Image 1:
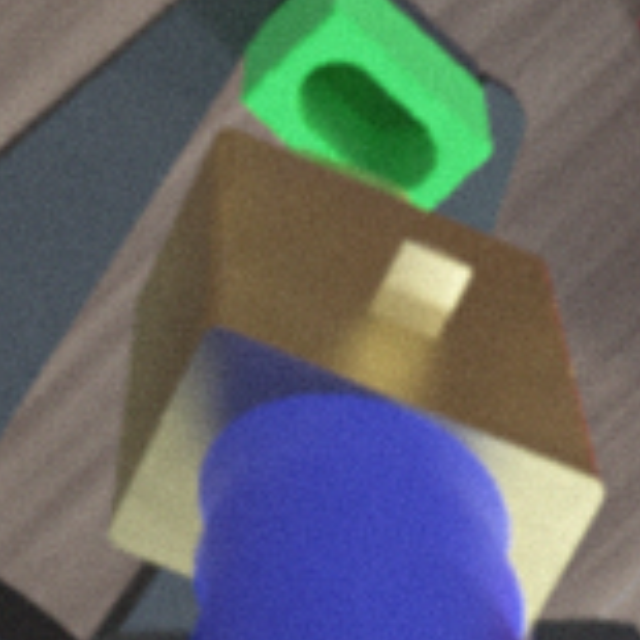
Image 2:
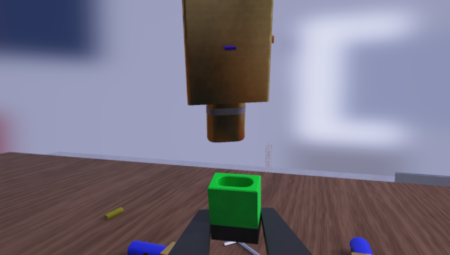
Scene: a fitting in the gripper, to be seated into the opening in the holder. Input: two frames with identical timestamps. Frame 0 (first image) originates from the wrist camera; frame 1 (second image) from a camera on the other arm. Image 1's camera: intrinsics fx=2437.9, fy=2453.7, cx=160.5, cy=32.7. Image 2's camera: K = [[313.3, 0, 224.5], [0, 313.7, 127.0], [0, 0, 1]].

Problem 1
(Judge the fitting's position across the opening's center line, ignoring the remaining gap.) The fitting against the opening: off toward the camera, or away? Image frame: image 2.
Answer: toward the camera
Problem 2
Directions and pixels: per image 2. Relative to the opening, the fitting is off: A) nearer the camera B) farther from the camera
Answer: A
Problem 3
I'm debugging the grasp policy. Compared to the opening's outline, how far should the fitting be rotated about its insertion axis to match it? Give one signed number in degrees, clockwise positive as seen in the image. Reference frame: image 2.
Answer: 19°
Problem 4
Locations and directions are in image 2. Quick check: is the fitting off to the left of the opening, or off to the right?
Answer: It's off to the left.
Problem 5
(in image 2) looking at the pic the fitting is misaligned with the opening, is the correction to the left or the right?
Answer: to the right
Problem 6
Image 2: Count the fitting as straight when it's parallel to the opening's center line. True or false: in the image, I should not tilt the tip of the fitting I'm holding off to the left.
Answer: True
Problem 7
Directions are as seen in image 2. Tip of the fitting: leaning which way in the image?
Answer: Left
